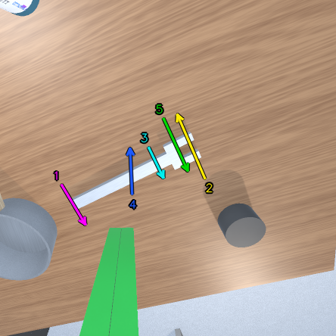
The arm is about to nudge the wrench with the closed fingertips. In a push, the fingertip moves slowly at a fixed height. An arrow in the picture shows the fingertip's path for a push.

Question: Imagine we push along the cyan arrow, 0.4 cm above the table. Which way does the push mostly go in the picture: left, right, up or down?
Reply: down

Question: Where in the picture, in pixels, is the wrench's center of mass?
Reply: [135, 174]

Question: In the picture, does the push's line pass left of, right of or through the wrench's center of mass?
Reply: Right of it

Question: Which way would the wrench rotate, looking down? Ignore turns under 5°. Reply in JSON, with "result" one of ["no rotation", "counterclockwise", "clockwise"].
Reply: {"result": "clockwise"}
